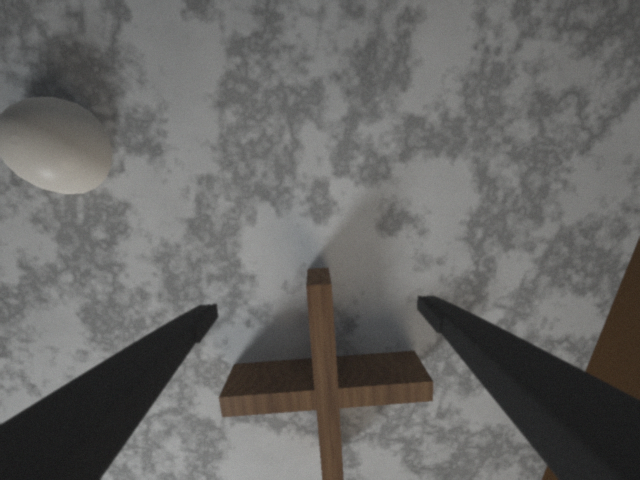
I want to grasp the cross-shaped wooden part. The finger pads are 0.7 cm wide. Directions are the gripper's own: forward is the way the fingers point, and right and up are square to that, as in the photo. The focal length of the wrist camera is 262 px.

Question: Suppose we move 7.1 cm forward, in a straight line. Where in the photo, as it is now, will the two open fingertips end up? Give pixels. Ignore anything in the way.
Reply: [251, 266] and [380, 261]

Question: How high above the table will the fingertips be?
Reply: -0.5 cm

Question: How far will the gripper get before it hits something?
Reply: About 6.7 cm

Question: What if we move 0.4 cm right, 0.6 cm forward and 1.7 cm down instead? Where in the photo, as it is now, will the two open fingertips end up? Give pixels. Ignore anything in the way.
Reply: [233, 333] and [419, 326]

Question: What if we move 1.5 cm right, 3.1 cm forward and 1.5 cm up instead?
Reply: [259, 261] and [423, 255]

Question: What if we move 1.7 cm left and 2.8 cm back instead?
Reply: [148, 345] and [402, 335]
